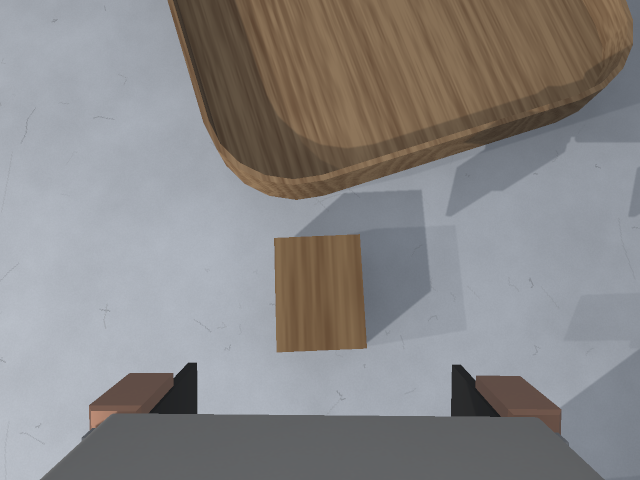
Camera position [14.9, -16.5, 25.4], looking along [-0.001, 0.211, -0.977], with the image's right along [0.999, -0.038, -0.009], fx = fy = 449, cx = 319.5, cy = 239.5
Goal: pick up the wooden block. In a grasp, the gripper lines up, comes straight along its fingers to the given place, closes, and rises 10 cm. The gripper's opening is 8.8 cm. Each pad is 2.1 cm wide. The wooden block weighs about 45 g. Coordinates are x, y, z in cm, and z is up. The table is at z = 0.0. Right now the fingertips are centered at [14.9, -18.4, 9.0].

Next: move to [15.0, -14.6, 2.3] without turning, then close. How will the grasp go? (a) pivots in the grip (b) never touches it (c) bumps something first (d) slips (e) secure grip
e
